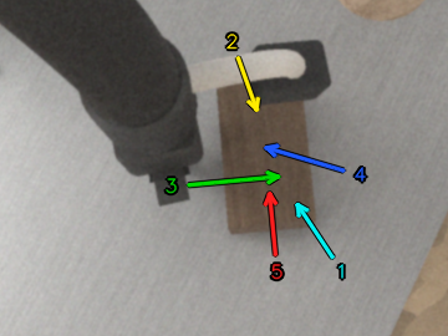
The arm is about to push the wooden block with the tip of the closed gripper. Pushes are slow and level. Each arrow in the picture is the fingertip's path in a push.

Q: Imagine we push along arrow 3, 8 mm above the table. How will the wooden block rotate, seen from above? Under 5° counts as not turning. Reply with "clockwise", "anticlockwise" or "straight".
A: anticlockwise
